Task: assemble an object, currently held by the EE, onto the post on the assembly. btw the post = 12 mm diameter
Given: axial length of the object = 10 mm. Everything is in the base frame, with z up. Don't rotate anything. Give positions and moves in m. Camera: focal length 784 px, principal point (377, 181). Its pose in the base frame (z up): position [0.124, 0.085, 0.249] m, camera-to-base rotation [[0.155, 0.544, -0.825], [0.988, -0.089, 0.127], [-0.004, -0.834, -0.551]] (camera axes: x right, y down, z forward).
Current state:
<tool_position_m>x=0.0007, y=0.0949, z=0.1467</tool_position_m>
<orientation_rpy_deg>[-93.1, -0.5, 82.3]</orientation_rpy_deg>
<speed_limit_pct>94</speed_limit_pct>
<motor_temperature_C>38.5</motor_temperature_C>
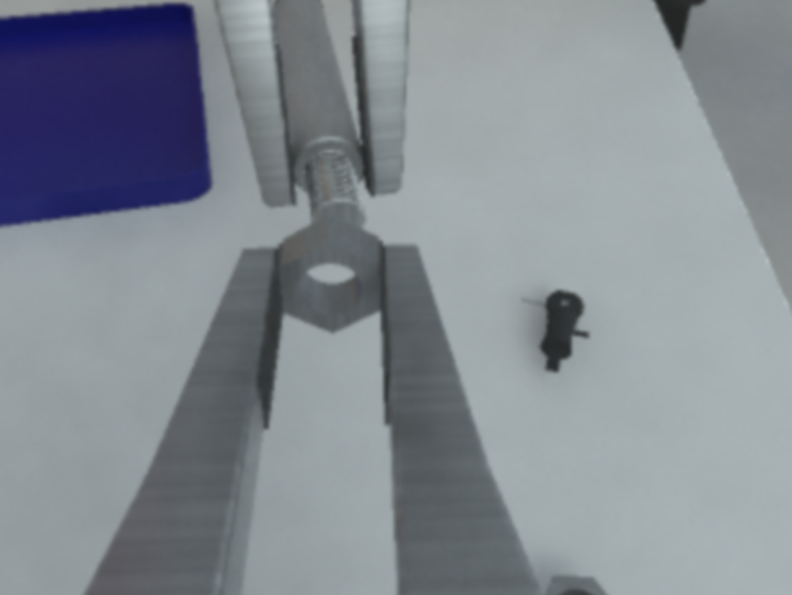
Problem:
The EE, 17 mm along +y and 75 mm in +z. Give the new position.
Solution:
x=0.0007, y=0.1119, z=0.2217
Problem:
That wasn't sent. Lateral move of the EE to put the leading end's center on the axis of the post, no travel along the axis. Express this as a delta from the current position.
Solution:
x=0.0000, y=0.0028, z=0.0014
